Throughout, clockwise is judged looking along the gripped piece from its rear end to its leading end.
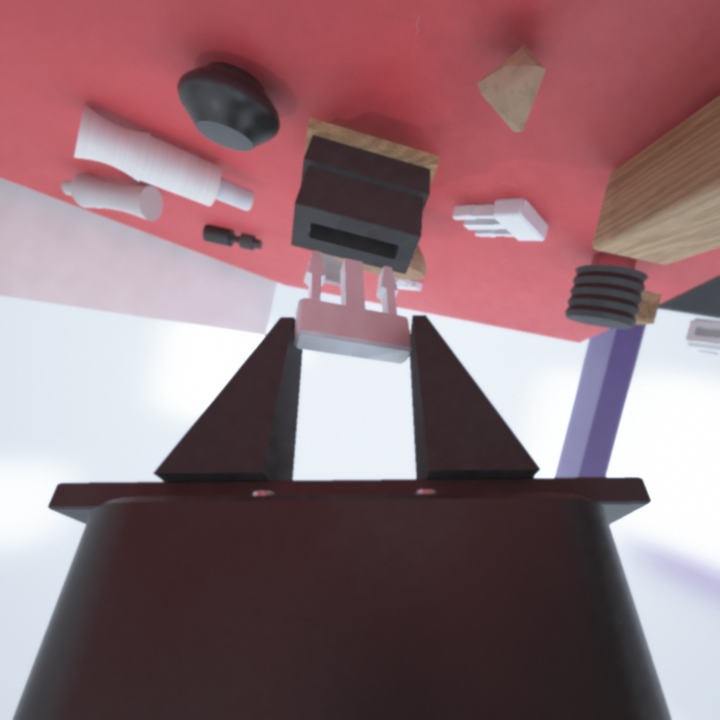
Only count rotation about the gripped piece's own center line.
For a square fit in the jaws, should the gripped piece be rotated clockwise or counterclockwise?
Counterclockwise
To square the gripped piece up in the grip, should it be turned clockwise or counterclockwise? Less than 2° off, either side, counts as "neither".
Counterclockwise
